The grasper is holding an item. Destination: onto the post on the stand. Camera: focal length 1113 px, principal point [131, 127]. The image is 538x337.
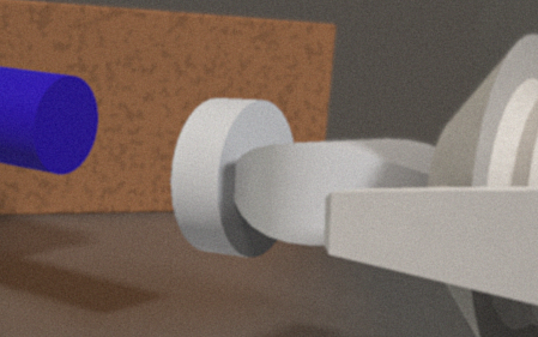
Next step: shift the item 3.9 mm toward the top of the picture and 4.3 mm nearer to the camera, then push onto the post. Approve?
No. Tilt the item's back end 4 deg toward the bottom of the picture, pivoting on its leading end. Then make that move, and push it straight on.

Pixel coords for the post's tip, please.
[67, 125]

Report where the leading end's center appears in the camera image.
[212, 174]

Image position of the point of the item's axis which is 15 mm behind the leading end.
[300, 182]

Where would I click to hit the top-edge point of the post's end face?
[75, 76]

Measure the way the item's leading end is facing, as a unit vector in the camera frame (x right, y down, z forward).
[-0.81, -0.05, 0.59]

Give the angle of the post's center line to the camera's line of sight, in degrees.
51

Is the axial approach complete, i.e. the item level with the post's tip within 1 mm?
No

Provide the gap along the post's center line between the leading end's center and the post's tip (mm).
26.5

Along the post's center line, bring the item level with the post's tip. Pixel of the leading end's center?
[79, 150]
